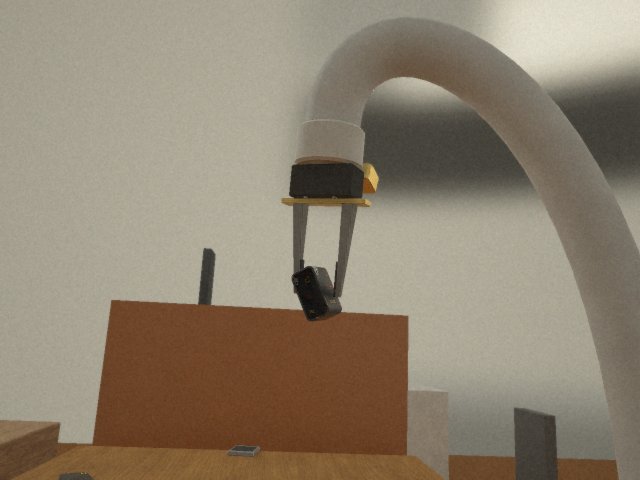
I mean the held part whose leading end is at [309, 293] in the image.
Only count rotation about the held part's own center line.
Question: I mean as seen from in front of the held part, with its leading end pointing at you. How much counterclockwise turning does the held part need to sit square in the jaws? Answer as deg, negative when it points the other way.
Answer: -29
